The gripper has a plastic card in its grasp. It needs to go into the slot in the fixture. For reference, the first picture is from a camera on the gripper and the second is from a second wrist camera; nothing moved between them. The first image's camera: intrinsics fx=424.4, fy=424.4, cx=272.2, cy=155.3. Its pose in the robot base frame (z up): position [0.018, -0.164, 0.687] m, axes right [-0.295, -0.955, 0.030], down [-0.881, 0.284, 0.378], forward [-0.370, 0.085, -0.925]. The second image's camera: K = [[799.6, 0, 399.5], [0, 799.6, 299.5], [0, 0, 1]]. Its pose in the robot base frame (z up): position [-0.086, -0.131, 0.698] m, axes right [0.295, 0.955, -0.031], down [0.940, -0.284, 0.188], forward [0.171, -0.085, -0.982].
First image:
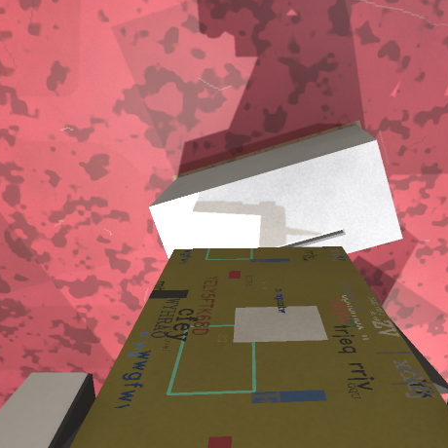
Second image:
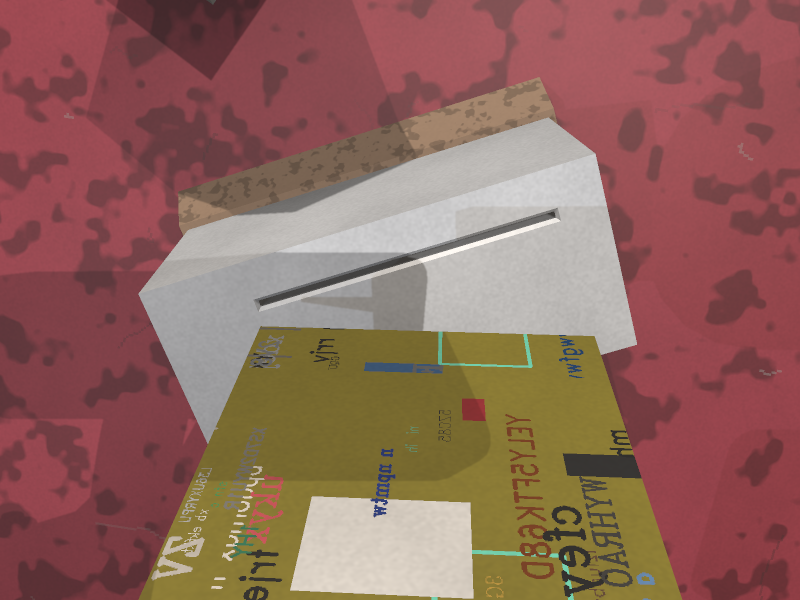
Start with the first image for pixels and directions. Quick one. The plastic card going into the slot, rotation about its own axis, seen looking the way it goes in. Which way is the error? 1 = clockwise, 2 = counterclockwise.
1
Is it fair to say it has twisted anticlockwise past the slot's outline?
No
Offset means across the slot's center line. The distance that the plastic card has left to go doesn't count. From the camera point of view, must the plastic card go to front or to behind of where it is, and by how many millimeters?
To behind, 7.2 mm
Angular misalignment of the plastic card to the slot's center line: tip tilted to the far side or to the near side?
Far side
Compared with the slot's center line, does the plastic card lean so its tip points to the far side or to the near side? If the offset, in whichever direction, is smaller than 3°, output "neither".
Far side
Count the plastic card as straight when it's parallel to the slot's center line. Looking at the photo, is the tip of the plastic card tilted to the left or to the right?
To the left.
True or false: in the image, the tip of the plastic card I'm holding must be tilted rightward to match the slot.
True
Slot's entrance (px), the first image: (269, 252)
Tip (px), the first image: (259, 248)
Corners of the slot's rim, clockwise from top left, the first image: (200, 269), (339, 231), (340, 234), (201, 272)
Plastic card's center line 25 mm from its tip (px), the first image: (261, 280)
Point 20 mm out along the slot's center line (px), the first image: (267, 279)
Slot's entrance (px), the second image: (405, 260)
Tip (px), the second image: (425, 332)
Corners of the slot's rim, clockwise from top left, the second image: (263, 300), (548, 214), (550, 220), (266, 306)
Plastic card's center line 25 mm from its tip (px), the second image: (420, 422)
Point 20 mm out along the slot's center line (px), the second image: (409, 303)
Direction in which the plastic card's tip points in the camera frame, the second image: [0.06, -0.45, 0.89]
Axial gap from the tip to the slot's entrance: 14.1 mm
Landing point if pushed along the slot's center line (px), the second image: (421, 301)
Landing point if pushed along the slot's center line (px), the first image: (261, 232)
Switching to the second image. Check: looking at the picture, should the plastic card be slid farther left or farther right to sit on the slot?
Farther left
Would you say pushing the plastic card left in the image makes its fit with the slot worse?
No
